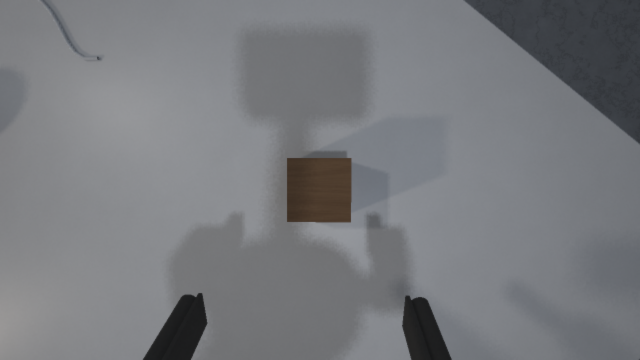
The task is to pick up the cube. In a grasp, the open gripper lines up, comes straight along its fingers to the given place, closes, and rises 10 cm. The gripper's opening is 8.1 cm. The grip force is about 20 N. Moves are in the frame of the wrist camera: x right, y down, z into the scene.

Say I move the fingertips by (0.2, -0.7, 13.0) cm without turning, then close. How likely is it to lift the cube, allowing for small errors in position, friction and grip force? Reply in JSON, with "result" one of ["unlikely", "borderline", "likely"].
{"result": "unlikely"}
